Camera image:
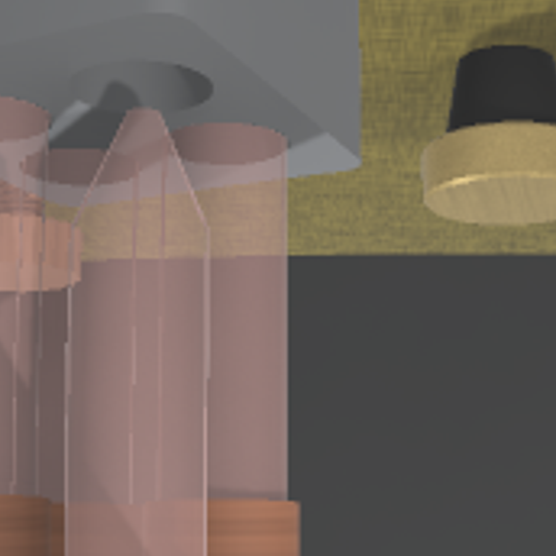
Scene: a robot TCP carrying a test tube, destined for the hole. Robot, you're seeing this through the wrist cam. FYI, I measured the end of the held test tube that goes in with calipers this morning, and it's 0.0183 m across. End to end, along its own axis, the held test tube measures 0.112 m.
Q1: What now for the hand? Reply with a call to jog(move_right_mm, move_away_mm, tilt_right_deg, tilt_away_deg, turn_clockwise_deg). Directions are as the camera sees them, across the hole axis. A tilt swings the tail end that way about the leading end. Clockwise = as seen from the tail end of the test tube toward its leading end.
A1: jog(-0.6, -4.8, 0, 0, 0)
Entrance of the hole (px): (140, 88)
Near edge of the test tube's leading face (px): (143, 107)
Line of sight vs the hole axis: 68°
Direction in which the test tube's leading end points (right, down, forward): [0.00, -0.99, 0.11]
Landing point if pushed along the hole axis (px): (144, 101)
